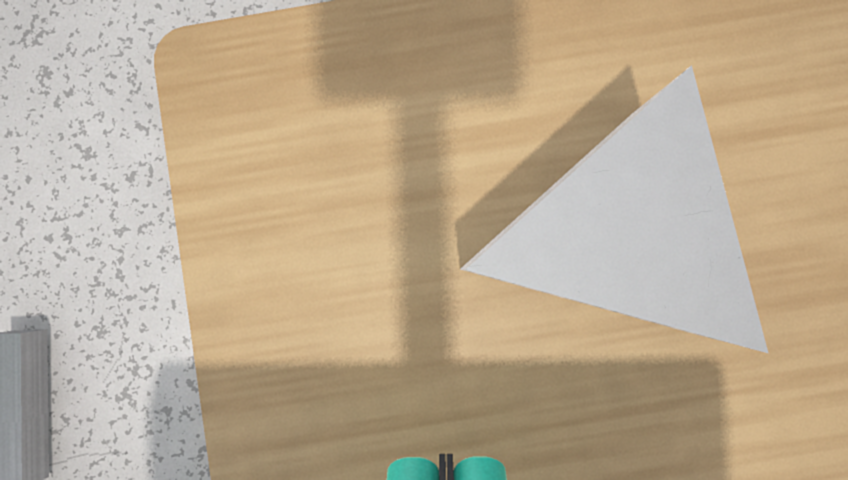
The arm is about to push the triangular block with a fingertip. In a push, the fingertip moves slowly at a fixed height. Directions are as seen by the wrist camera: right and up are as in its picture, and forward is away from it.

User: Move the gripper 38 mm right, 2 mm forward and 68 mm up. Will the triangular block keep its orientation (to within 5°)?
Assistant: No.
